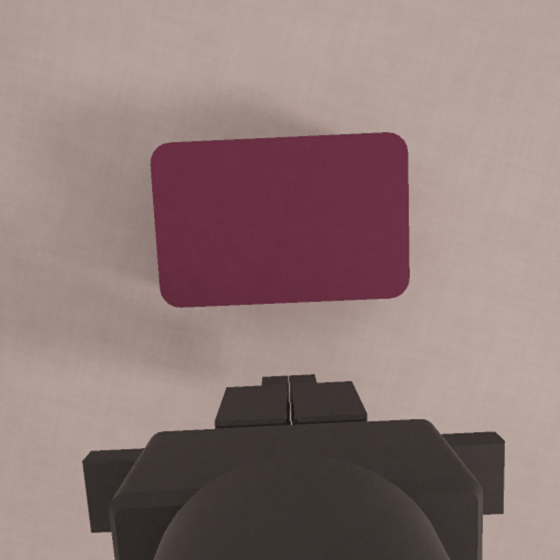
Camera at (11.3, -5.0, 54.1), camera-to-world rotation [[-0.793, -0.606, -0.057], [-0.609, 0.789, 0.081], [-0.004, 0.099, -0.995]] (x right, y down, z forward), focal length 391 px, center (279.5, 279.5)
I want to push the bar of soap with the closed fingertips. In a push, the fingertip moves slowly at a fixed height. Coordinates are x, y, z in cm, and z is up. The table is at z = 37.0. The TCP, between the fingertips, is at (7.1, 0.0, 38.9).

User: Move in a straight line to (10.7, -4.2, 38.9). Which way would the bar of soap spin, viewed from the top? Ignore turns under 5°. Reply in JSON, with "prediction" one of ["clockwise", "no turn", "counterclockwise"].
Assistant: {"prediction": "no turn"}

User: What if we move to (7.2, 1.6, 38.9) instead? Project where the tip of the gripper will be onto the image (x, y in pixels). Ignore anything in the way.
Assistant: (263, 433)

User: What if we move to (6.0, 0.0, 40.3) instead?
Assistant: (314, 435)
